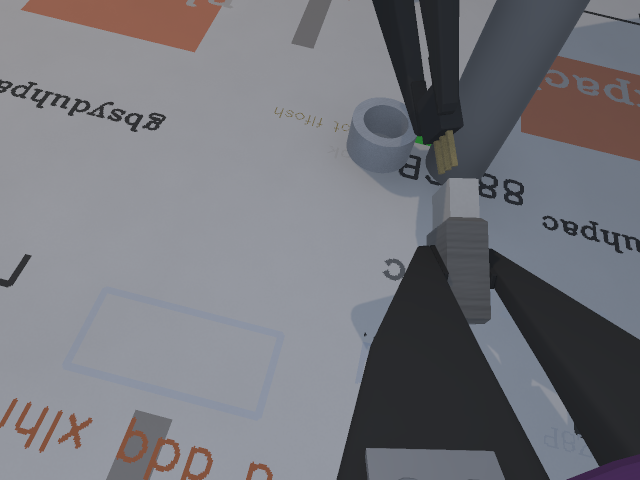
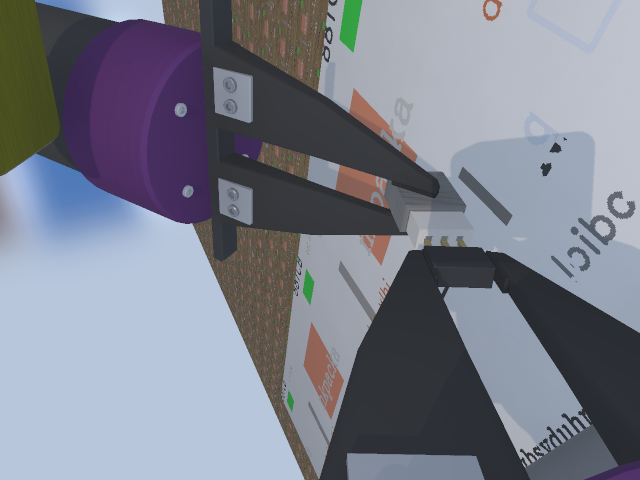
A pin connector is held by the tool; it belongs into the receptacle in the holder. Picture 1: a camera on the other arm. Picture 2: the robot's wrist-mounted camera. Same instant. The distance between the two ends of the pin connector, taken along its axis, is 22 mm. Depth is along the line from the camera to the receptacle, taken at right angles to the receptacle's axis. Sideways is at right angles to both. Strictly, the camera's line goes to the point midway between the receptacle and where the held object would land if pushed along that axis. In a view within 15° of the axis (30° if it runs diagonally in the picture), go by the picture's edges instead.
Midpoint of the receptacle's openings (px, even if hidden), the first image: (453, 188)
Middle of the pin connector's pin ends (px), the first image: (447, 170)
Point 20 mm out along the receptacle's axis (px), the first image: (452, 120)
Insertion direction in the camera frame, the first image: [-0.03, 0.98, -0.18]
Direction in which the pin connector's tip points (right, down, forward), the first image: [0.14, 0.99, -0.05]
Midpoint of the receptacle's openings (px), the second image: (444, 239)
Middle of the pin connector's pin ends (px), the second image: (443, 241)
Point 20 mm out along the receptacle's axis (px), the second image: (467, 280)
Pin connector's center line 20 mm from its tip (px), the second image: (460, 273)
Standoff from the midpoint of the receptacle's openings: 4.3 mm
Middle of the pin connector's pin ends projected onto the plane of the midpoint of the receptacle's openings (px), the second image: (438, 233)
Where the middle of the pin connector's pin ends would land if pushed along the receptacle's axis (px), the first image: (448, 185)
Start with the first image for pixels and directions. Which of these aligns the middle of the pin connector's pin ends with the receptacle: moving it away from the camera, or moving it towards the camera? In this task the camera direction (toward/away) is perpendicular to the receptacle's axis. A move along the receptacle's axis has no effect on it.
Away
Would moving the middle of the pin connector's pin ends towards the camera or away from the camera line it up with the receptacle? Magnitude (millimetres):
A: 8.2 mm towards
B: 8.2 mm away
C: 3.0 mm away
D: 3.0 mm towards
C
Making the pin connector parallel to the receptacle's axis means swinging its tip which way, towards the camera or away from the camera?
Towards
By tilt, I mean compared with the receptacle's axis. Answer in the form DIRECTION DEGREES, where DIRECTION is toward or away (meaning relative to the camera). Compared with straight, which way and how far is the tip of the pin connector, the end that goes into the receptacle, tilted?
away 10
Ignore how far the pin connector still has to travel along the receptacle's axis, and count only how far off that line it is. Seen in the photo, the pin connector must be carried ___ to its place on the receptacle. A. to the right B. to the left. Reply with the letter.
A
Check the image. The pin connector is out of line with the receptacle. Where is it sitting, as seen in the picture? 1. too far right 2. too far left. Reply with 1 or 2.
2
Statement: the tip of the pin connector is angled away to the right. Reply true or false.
true
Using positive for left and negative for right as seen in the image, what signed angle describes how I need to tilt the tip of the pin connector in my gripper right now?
7°
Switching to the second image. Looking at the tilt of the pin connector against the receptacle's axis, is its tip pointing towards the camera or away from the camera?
Away
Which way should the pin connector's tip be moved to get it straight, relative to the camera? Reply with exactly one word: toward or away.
toward
